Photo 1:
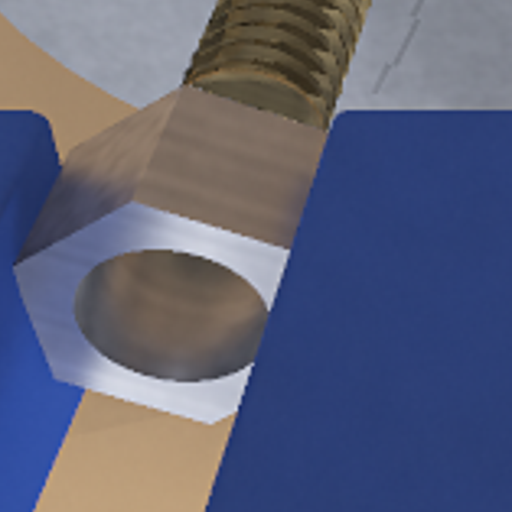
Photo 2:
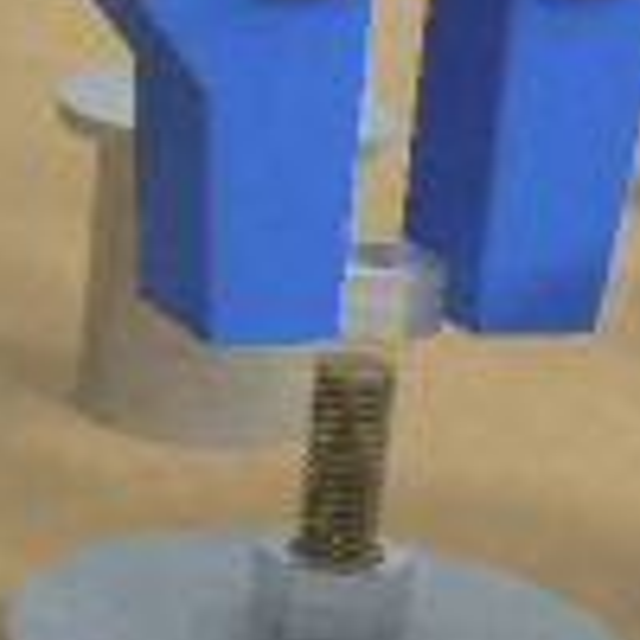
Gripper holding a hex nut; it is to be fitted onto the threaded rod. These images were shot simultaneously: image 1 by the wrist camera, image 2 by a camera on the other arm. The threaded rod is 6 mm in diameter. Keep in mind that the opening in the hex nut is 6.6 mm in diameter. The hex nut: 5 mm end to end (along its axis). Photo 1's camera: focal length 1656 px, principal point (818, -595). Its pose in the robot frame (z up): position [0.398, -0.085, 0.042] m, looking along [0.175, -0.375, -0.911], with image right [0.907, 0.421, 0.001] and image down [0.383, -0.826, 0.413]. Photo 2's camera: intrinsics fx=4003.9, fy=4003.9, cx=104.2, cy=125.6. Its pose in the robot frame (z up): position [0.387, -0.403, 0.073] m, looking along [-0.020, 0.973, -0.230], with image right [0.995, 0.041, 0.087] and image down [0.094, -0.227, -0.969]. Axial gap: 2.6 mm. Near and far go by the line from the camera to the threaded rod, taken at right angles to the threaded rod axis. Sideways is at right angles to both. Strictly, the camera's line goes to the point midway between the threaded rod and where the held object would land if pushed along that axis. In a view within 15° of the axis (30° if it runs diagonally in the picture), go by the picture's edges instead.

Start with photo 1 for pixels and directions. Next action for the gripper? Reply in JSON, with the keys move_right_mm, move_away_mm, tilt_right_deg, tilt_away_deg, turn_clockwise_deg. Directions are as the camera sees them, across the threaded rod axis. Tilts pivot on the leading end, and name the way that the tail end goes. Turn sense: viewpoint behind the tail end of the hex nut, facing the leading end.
{"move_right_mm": 0.0, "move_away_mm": -0.1, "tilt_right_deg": 0, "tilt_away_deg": 0, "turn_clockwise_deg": 0}
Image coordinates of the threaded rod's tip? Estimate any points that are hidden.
(245, 131)
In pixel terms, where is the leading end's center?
(222, 189)
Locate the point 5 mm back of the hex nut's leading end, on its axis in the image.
(173, 314)
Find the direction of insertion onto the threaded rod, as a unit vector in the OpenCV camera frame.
[0.00, -0.41, 0.91]
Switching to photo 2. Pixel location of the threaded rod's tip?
(355, 363)
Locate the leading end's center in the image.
(359, 326)
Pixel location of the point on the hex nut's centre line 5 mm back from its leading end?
(366, 255)
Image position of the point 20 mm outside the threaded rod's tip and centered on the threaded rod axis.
(386, 77)
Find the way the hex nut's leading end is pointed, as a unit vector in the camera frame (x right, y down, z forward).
[-0.09, 0.97, 0.23]
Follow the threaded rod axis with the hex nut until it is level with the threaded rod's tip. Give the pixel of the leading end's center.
(355, 363)
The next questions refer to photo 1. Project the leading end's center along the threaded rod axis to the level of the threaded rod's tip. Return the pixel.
(244, 132)
